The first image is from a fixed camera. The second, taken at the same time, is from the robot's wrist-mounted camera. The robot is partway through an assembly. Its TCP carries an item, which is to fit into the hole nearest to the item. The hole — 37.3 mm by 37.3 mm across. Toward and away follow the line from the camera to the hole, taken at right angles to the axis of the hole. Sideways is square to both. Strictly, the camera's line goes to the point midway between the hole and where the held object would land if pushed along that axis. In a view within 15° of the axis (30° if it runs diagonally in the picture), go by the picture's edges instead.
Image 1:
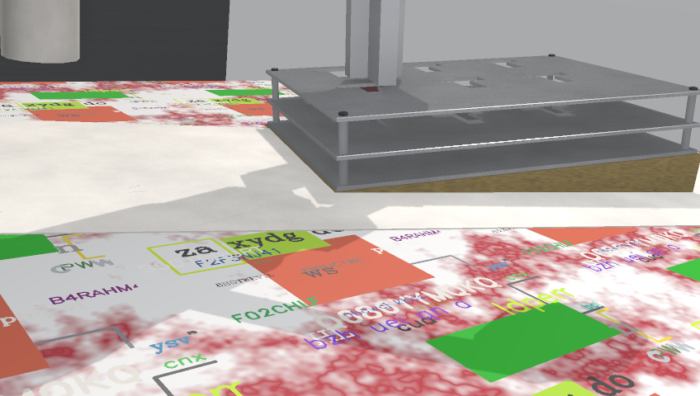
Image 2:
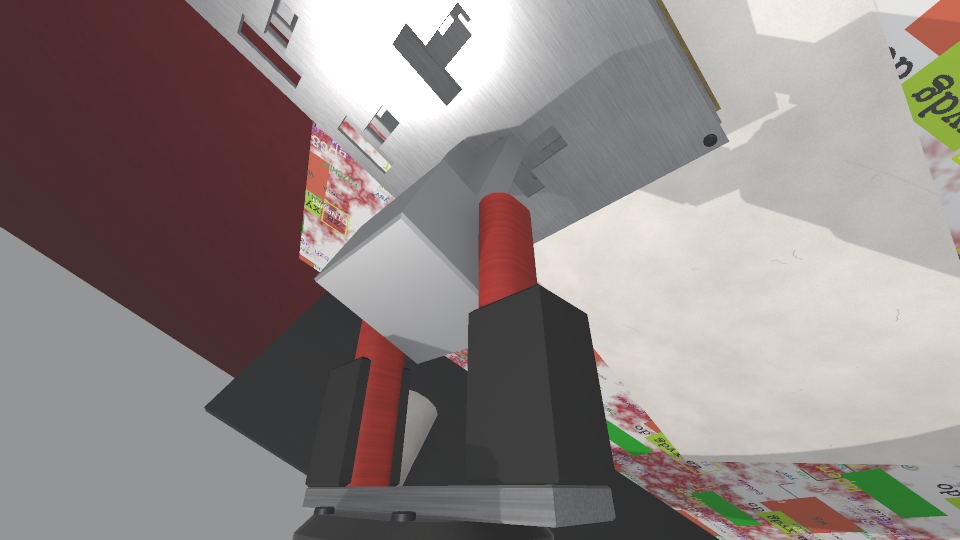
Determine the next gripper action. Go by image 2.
Swing the item's tail end 3 degrees away from the camera, pivoting on its tip. Roll it 3 degrees counterclockwise, as seen from its tail end. Shift the item 17.7 mm right and 12.2 mm towards the camera. Then push it straight in.
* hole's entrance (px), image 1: (371, 88)
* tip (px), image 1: (378, 79)
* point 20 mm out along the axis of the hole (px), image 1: (371, 56)
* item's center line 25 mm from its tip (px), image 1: (380, 41)
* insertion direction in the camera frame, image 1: [0.00, 0.95, 0.31]
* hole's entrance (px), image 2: (532, 156)
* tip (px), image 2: (492, 160)
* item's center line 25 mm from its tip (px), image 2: (480, 181)
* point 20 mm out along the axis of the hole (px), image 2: (523, 174)
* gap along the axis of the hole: 2.3 mm
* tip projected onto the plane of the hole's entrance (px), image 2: (493, 158)
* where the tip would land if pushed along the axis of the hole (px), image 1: (378, 82)
